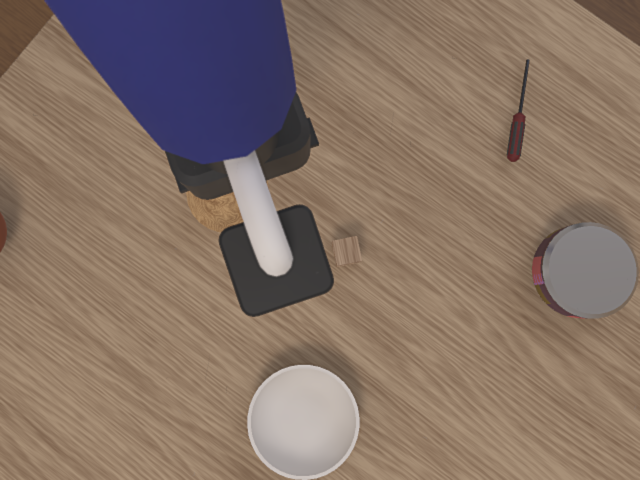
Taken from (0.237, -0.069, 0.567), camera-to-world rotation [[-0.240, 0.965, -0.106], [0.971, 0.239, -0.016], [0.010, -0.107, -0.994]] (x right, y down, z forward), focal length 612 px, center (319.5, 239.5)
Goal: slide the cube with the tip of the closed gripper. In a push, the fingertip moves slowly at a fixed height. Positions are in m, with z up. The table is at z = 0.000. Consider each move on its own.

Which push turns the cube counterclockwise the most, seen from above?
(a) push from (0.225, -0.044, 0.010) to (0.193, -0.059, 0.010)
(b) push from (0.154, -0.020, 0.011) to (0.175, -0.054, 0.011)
(b)

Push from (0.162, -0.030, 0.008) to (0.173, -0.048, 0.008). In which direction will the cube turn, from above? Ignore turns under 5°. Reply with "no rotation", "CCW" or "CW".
CCW

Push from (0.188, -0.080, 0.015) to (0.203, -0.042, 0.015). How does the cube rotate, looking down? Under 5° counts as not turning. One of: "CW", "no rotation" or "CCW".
CCW

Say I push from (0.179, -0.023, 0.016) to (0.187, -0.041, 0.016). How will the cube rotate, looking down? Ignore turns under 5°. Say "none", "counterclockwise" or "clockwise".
clockwise

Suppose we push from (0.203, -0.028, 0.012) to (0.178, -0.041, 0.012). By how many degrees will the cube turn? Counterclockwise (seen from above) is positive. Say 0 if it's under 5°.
44

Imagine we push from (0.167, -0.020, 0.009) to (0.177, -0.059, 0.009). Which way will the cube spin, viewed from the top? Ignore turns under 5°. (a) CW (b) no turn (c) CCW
c
